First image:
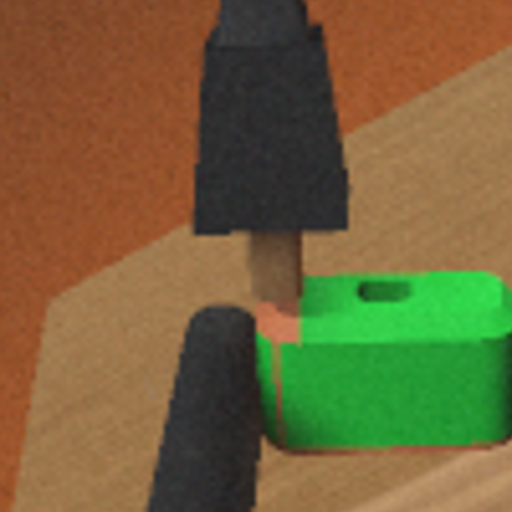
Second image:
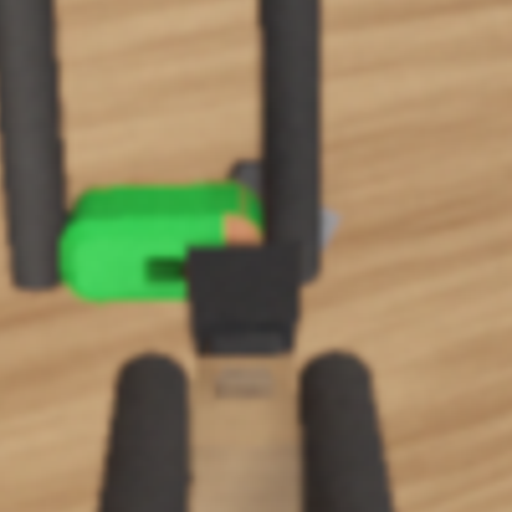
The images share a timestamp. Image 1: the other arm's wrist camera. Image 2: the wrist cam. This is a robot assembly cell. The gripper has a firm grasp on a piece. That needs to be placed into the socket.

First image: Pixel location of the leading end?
(277, 292)

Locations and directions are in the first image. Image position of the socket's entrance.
(384, 291)

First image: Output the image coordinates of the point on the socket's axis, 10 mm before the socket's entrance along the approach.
(382, 205)

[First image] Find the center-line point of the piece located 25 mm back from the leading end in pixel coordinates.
(265, 59)

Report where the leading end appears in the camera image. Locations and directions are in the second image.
(242, 250)

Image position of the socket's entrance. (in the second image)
(163, 269)

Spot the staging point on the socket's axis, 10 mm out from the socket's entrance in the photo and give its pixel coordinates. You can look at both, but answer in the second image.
(160, 300)

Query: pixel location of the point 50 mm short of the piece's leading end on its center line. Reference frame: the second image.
(246, 460)

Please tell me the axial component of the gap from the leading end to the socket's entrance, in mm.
2.1 mm

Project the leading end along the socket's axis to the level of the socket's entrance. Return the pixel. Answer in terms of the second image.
(242, 244)

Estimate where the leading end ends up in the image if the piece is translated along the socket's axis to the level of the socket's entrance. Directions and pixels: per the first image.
(278, 310)

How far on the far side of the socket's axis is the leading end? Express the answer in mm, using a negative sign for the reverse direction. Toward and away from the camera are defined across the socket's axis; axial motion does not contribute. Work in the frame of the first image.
-3.2

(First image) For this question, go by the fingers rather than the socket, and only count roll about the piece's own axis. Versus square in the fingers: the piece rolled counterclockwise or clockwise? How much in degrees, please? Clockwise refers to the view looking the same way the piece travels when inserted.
Hard to tell from this view: somewhere between 15 degrees clockwise and 19 degrees counterclockwise. A closer look or another angle would help.

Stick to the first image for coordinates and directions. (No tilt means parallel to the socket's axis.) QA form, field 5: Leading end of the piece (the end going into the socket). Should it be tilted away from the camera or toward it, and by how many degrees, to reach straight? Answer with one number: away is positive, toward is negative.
4°

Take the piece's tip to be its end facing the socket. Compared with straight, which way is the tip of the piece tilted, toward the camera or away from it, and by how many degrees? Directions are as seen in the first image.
Toward the camera, 4°

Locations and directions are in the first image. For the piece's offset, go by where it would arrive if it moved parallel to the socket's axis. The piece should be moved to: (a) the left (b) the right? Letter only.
b

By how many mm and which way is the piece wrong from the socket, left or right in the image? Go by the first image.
11.1 mm left

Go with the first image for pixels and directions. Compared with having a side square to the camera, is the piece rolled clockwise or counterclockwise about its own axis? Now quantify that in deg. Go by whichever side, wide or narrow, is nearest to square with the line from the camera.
Unclear from this view: probably between 15 degrees clockwise and 30 degrees counterclockwise. A closer look or another angle would help.

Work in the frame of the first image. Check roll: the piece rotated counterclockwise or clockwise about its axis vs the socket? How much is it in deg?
Unclear from this view: probably between 10 degrees clockwise and 24 degrees counterclockwise. A closer look or another angle would help.
